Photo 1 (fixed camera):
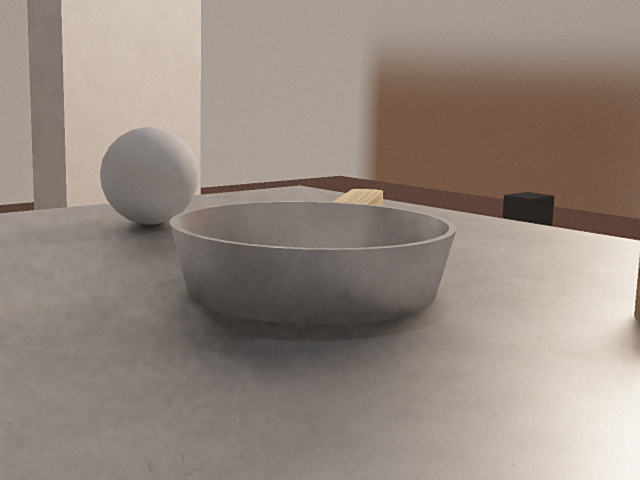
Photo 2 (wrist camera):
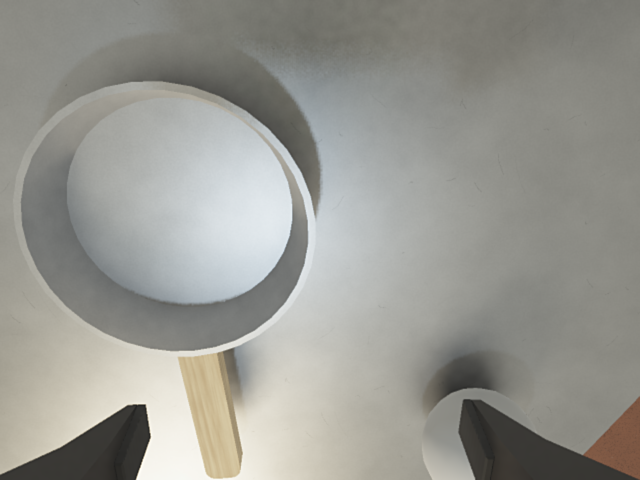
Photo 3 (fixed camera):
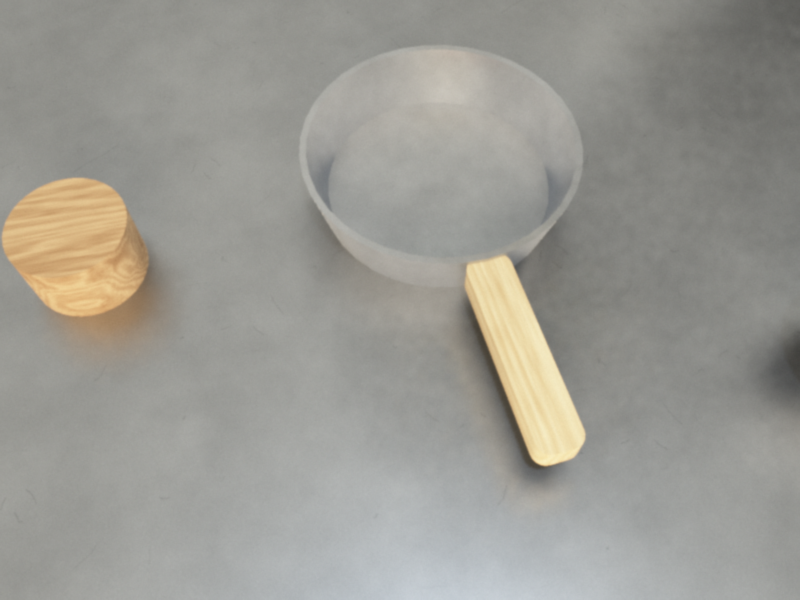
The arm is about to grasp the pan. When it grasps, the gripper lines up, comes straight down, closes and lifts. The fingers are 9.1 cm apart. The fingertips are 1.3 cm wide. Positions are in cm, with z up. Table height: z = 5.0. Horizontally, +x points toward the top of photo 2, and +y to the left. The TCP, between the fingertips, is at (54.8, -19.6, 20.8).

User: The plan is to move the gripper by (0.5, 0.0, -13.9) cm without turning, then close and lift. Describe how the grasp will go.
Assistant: It swings in the fingers, since they grip too far from its center of mass.

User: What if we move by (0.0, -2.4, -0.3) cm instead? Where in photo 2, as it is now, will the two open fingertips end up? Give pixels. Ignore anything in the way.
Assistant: (233, 410) and (535, 406)

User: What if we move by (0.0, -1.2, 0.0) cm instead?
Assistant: (190, 419) and (499, 414)

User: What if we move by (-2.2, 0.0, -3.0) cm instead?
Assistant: (179, 408) and (431, 405)
